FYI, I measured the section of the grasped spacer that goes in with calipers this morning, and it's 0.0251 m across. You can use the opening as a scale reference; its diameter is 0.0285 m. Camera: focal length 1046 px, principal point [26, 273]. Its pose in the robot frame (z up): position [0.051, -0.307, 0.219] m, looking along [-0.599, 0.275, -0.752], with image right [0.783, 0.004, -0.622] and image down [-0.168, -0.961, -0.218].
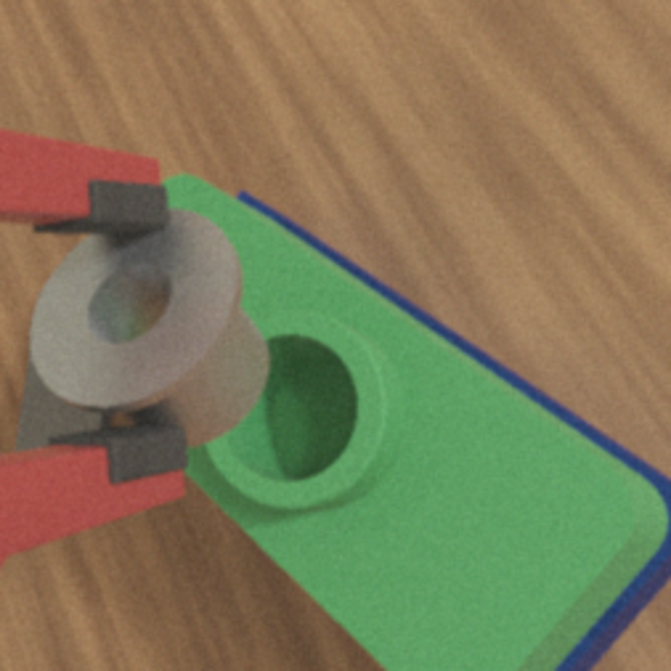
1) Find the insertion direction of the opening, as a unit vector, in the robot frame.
[0.00, 0.00, -1.00]
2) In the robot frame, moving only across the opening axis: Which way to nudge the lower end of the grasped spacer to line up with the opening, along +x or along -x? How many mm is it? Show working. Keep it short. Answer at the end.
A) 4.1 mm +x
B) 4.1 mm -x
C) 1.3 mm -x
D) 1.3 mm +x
Move down in the image ≈ 0.9 mm, along [-0.34, -0.94, 0.00]
Move farther from the camera ≈ 4.0 mm, along [-0.94, 0.34, 0.00]
x: 0.9 × -0.34 + 4.0 × -0.94 = -4.1 mm
Answer: B
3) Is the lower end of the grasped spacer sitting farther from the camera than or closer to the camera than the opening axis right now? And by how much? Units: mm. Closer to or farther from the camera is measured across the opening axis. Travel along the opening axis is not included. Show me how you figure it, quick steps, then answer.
Leading end at [194, 375], opening at [286, 407]
Gap along the axis ≈ 42.4 mm
Pushed straight in, it lands at [306, 408]
Its miss has a component of 19.4 px closer to the camera
Scale that way ≈ 4.91 px/mm
Offset = 19.4 / 4.91 = 4.0 mm
Answer: Closer, 4.0 mm
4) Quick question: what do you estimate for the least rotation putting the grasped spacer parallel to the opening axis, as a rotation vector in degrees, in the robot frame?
[20, -4, 0]
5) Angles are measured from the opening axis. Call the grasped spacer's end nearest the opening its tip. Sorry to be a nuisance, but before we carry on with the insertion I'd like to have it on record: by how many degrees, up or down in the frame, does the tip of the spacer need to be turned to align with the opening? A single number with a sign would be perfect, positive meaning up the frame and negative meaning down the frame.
+20°
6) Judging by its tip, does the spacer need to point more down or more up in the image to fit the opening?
up
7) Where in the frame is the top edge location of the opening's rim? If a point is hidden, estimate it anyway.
[305, 335]
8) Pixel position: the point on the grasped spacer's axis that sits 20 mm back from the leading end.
[135, 310]
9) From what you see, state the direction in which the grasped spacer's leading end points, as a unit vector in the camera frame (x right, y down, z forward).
[0.53, 0.54, 0.65]
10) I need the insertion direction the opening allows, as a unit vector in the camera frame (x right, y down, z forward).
[0.62, 0.22, 0.75]
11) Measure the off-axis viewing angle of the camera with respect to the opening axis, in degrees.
26 degrees
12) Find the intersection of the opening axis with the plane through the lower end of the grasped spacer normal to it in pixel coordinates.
[172, 375]
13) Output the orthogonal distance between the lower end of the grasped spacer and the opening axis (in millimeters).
4.0 mm
